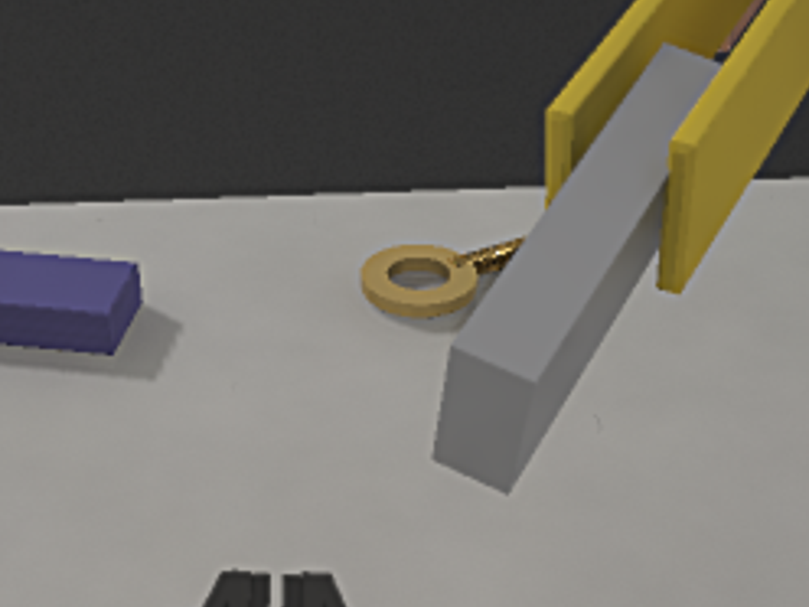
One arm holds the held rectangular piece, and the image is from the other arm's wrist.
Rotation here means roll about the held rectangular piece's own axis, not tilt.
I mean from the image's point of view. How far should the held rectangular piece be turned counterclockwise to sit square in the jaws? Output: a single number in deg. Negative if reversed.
10
